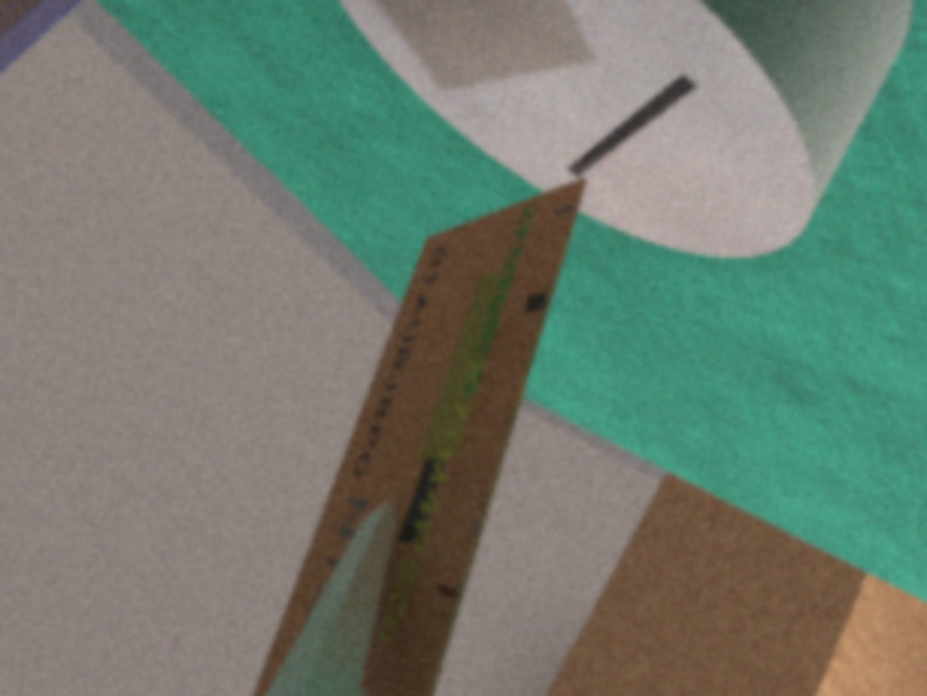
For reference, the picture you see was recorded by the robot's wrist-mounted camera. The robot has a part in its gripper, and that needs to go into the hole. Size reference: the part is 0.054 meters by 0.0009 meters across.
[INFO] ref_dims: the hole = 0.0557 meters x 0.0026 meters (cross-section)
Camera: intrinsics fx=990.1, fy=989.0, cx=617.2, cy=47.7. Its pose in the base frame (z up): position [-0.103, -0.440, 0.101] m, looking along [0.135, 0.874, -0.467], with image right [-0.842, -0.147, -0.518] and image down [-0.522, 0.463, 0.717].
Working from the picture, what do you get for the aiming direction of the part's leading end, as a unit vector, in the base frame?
[0.29, 0.03, -0.96]
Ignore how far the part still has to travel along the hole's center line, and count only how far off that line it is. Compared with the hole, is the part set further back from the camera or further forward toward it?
Further back
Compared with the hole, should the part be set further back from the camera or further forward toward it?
Further forward
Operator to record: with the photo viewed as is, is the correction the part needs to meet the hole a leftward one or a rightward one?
Rightward
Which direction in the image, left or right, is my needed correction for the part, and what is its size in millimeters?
Right, 9.2 mm
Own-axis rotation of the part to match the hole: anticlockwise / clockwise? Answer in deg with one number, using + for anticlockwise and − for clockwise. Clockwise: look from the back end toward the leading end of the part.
13.6
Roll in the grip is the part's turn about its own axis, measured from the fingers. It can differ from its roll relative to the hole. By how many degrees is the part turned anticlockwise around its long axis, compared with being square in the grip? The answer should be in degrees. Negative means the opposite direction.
2.9
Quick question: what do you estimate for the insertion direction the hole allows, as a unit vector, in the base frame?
[0.00, 0.00, -1.00]
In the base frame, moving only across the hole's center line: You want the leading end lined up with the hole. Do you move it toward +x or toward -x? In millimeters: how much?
-x, 11.0 mm
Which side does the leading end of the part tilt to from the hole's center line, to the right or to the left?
Left
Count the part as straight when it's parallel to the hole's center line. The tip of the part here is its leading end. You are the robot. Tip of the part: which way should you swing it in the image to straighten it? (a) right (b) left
a
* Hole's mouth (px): (621, 133)
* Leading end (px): (497, 211)
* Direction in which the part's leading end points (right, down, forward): [0.25, -0.82, 0.51]
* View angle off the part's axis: 70.2°
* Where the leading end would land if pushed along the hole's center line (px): (556, 129)
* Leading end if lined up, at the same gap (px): (560, 222)
